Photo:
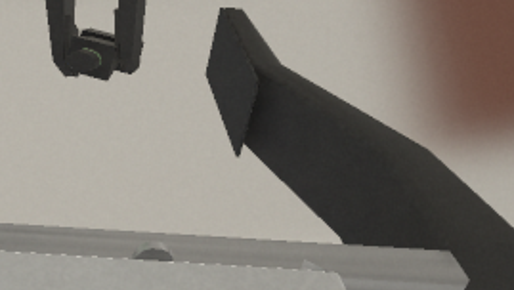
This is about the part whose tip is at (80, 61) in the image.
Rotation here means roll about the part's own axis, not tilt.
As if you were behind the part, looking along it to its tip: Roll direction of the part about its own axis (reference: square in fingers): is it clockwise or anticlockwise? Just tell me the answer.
Anticlockwise
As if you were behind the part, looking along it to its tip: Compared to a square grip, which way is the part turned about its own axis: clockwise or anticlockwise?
Anticlockwise
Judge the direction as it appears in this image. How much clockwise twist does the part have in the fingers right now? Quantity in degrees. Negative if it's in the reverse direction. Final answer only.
21
